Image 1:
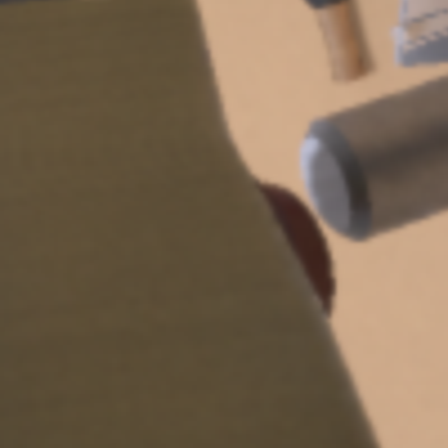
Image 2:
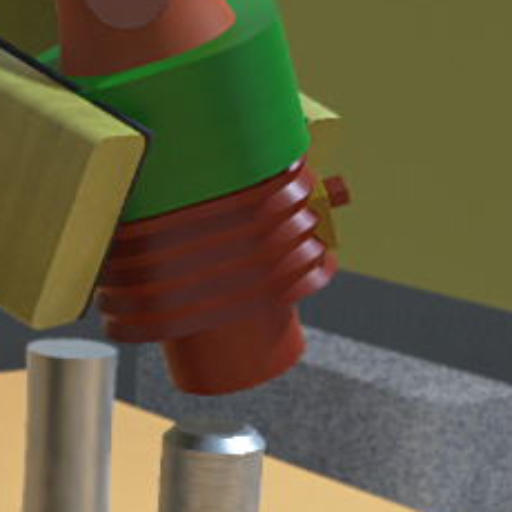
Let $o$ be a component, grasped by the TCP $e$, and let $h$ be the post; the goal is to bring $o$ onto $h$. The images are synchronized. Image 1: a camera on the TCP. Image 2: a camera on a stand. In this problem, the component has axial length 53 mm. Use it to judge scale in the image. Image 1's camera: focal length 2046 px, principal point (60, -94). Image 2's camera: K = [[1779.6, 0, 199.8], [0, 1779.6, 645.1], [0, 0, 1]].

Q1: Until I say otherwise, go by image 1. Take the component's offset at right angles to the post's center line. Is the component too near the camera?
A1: No

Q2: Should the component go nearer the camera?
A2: Yes

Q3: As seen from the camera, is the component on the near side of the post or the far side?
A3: far

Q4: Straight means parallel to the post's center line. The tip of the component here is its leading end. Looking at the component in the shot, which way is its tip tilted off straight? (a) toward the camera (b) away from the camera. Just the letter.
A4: b

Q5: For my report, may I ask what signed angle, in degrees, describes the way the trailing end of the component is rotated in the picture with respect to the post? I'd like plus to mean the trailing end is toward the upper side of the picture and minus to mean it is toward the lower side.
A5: +7°

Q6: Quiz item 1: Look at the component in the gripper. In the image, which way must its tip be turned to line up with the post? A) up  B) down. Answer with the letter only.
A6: A

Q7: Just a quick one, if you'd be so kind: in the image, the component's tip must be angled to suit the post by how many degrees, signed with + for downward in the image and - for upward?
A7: -7°

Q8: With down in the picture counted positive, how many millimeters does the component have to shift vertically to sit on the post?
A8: -6 mm

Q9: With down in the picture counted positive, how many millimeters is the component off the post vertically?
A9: 6 mm

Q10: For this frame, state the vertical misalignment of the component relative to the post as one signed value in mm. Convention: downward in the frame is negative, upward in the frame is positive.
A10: -6 mm
